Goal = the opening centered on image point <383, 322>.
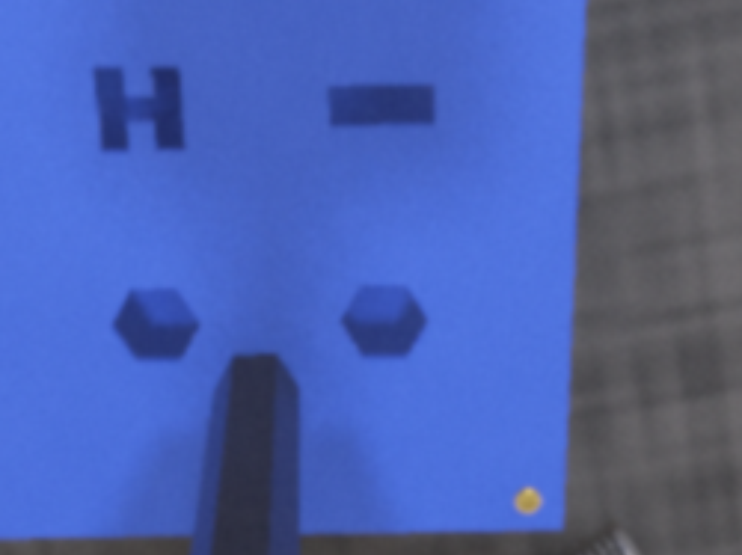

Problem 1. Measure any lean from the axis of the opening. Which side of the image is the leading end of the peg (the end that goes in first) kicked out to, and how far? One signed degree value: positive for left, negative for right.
2°
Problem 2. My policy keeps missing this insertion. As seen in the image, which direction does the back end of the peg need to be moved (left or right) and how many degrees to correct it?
Left, 2 degrees
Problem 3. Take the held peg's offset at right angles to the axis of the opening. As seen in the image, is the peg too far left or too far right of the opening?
Too far left
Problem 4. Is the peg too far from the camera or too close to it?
Too far from the camera, by 9 mm.
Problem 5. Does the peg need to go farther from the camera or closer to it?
Closer to the camera, by 9 mm.
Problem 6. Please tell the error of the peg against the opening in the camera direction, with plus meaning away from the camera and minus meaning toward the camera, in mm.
+9 mm
